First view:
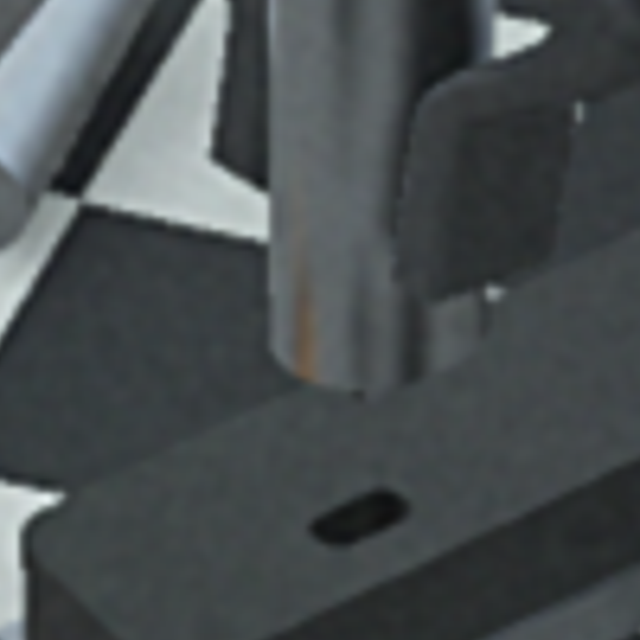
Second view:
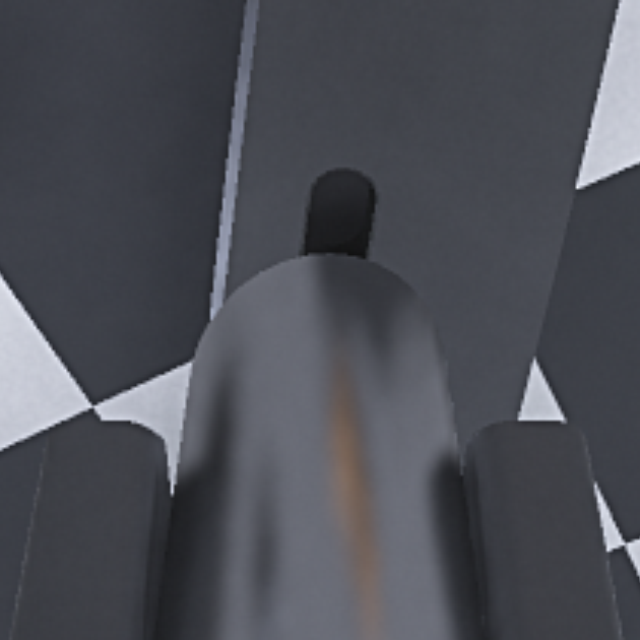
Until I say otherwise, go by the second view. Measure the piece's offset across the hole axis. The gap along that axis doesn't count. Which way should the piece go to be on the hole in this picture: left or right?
right
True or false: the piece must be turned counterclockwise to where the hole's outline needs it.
True
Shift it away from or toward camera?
Toward
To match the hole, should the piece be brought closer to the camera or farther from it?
Closer
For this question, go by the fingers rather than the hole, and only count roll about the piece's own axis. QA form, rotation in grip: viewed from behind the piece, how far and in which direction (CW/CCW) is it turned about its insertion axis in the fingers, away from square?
13° CW
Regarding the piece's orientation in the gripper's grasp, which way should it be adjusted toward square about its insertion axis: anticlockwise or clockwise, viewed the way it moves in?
Anticlockwise
